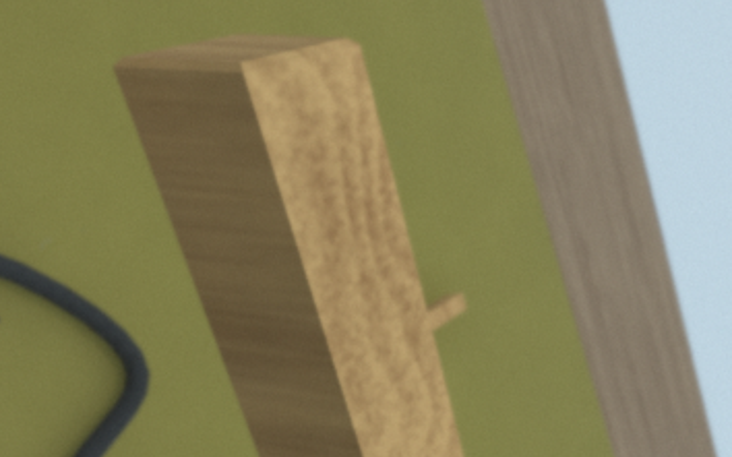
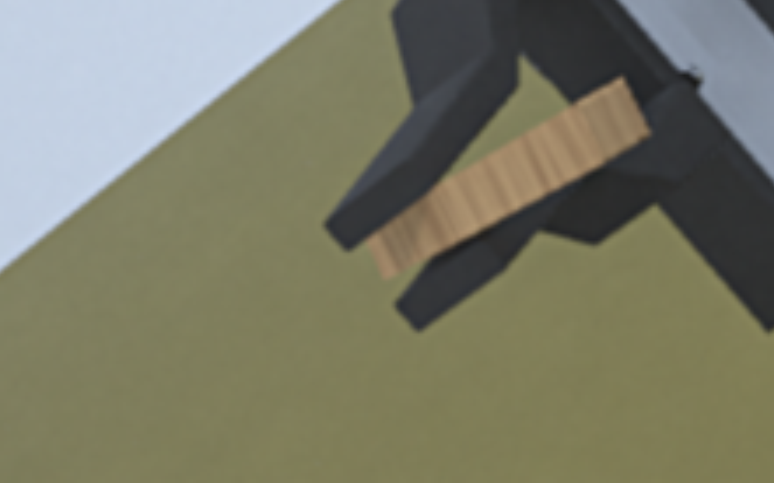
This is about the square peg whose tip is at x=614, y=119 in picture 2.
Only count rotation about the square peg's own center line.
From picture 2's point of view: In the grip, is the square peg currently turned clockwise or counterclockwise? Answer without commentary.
clockwise
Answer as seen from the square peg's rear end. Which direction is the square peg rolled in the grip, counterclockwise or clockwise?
counterclockwise
